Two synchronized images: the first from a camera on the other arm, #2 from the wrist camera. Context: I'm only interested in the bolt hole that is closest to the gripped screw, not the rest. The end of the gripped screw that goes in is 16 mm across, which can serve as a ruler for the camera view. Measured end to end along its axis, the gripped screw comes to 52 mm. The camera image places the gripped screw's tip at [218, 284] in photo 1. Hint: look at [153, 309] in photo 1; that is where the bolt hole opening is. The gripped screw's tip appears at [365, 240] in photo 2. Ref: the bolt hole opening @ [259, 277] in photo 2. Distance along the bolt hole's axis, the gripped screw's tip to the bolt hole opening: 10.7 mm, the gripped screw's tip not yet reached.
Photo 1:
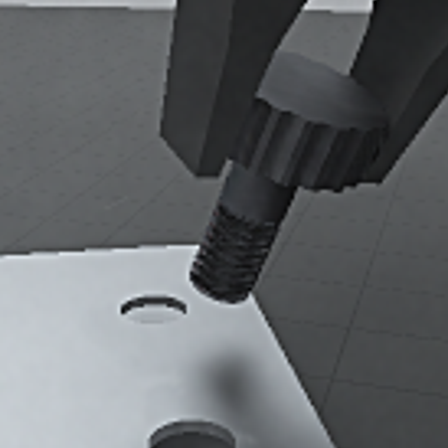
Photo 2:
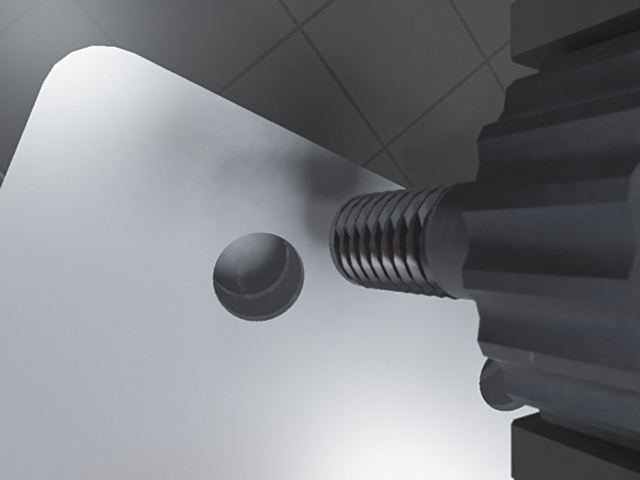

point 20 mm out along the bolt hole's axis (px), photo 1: [152, 234]
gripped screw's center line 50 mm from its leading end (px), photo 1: [300, 92]
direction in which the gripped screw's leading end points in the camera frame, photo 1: [-0.28, 0.77, 0.57]
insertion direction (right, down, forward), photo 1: [0.02, 0.90, 0.43]
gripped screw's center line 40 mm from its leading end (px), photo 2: [603, 240]
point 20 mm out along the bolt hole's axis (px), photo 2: [279, 313]
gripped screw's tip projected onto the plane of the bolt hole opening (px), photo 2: [346, 230]
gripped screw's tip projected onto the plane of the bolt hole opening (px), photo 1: [218, 324]
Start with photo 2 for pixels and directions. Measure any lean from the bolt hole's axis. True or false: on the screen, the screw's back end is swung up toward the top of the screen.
True
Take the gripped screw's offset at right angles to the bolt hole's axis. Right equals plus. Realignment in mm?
-16.5 mm
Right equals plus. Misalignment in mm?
16.5 mm
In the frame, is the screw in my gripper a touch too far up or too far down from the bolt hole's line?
up
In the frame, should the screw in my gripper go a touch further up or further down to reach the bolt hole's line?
down
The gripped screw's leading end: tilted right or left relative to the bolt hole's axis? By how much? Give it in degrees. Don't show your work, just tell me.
left, 18.4 deg
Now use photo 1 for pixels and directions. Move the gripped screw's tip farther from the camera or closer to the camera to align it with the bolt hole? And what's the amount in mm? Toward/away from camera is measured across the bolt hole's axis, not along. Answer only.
farther, 9.1 mm
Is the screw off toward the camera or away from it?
toward
